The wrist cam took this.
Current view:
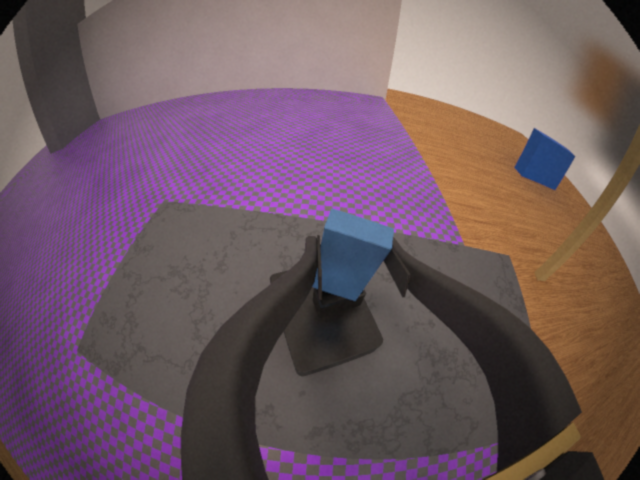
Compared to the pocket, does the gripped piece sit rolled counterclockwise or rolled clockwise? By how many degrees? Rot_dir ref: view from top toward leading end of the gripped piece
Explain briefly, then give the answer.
Across its leading end, its midline runs from (314, 279) to (357, 292)
Matched to the pocket, that would run from (314, 291) to (355, 280)
So it's rolled about 36° clockwise
Final answer: Clockwise, 36°

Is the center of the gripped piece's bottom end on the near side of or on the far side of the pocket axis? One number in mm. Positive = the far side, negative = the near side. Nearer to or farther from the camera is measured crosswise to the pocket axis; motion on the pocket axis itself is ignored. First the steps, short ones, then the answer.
Leading end at (336, 286), pocket at (340, 291)
Gap along the axis ≈ 8.2 mm
Pushed straight in, it lands at (334, 291)
Its miss has a component of 1.7 px to the near side
Scale that way ≈ 1.18 px/mm
Offset = 1.7 / 1.18 = 1.4 mm
Final answer: -1.4

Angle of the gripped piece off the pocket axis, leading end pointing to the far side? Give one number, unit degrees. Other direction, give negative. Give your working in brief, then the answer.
Leading end at (336, 286)
50 mm back along its center line: (352, 247)
If it were straight, that would be at (347, 239)
The difference has a component of 6.3 px to the near side
At about 1.42 px/mm, that's 6.3 / 1.42 = 4.4 mm
Its top leans asin(4.4 / 50) = 5° that way, so its leading end points to the far side
Final answer: 5

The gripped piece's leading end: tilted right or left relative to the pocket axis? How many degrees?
Left, 4°

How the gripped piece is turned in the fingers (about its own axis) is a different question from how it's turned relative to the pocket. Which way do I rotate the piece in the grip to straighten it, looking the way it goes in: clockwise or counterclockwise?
counterclockwise

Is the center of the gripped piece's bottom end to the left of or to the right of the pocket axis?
Left

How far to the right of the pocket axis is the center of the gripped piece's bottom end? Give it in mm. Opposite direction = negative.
-3.9
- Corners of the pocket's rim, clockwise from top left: (315, 289), (356, 278), (363, 293), (322, 305)
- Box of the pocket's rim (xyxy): [315, 278, 363, 305]
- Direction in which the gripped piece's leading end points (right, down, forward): [-0.10, 0.54, 0.84]
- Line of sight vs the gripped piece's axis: 26°
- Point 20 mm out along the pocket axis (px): (344, 277)
